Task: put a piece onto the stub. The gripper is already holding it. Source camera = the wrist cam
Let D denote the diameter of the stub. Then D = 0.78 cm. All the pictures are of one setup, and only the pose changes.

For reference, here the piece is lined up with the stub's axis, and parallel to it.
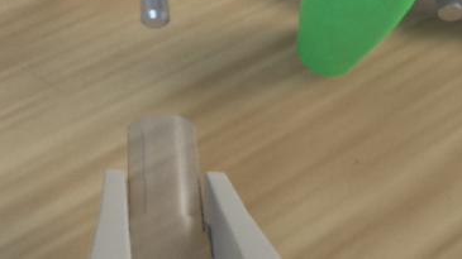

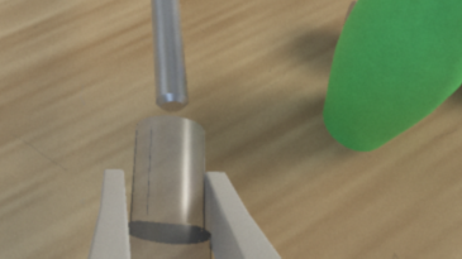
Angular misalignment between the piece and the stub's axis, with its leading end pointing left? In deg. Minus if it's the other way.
-5
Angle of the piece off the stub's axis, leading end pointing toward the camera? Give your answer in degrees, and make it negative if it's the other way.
4
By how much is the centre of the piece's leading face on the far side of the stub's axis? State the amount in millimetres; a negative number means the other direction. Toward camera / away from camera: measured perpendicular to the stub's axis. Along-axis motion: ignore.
-1.4
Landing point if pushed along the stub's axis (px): [168, 103]
